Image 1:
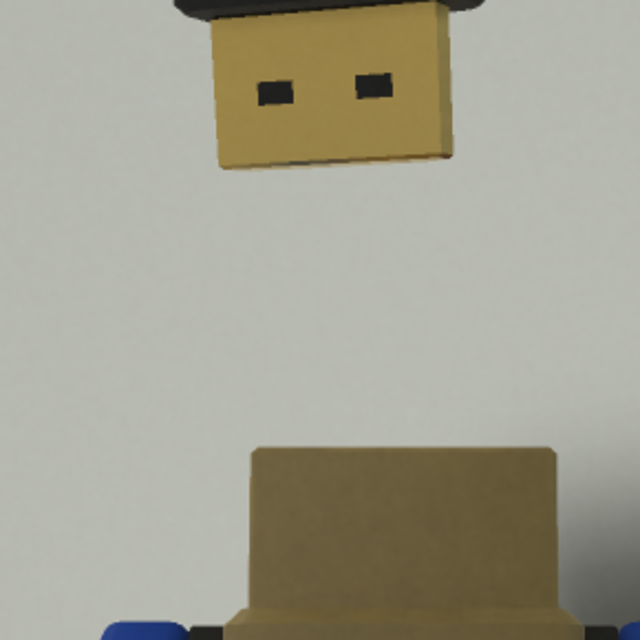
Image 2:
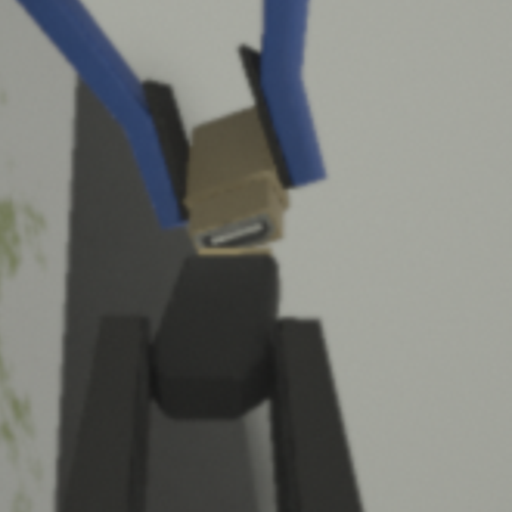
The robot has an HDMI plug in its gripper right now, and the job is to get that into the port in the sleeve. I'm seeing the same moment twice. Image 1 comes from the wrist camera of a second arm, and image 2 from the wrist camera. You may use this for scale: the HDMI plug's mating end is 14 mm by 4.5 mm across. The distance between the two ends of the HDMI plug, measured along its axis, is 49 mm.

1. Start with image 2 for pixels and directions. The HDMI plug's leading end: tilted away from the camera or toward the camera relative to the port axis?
away
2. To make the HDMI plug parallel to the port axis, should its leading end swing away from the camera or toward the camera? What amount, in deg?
toward, 18 degrees
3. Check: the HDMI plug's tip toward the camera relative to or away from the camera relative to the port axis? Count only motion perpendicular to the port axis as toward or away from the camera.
toward
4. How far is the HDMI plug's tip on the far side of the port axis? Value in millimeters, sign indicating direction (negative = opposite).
-9
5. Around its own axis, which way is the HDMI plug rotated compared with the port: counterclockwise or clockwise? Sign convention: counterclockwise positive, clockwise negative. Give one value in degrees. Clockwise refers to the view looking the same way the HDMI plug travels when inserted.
-18
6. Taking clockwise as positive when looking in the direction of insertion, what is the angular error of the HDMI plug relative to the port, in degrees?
18°
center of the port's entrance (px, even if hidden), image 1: (403,460)
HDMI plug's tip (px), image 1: (340,165)
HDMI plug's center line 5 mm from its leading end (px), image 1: (336,79)
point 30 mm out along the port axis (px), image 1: (403,16)
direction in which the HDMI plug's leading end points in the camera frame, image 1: [0.04, 0.99, 0.16]
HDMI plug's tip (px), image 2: (236,258)
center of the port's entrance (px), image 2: (236,236)
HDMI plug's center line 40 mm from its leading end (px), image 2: (209,367)
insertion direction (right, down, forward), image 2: [0.06, -0.49, 0.87]
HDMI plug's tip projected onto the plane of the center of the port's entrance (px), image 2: (237,203)
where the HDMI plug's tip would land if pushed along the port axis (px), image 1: (338,433)
